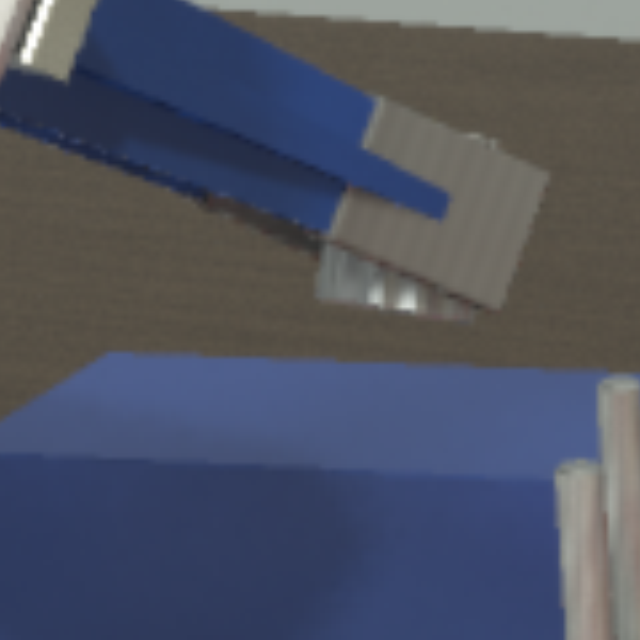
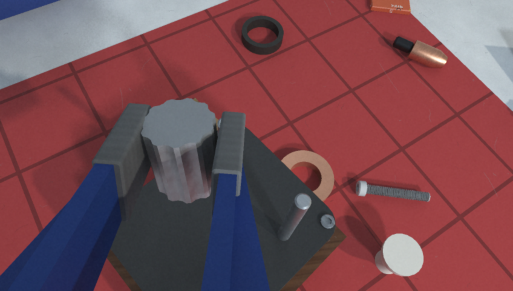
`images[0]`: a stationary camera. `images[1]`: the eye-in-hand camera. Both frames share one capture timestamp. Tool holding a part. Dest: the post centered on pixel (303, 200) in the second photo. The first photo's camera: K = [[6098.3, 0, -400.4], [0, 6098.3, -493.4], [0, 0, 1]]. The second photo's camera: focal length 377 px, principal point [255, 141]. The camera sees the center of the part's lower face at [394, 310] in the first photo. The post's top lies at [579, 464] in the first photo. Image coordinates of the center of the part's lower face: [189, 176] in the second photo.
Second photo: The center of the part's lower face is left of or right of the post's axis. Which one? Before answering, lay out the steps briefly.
Lower end at [189, 176], post at [303, 200]
Gap along the axis ≈ 11.3 mm
Pushed straight on, it lands at [192, 190]
Its miss has a component of 110.7 px left
Scale that way ≈ 3.24 px/mm
Offset = 110.7 / 3.24 = 34.2 mm
Answer: Left
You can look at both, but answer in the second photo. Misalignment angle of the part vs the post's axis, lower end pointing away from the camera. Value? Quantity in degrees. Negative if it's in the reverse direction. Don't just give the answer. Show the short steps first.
Lower end at [189, 176]
20 mm back along its center line: [178, 123]
If it were straight, that would be at [182, 144]
The difference has a component of 22.8 px farther from the camera
At about 3.78 px/mm, that's 22.8 / 3.78 = 6.0 mm
Its upper end leans asin(6.0 / 20) = 17° that way, so its lower end points closer to the camera
Answer: -17
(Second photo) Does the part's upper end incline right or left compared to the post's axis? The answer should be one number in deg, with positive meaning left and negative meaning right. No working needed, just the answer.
7
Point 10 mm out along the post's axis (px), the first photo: [573, 374]
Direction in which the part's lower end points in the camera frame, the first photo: [-0.16, 0.98, -0.14]
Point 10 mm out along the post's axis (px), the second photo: [309, 189]
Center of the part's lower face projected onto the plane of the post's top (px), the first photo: [401, 407]
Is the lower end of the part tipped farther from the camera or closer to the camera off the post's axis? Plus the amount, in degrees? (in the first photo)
15° closer
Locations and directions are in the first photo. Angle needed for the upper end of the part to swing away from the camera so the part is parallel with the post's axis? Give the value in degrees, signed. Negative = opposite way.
-15
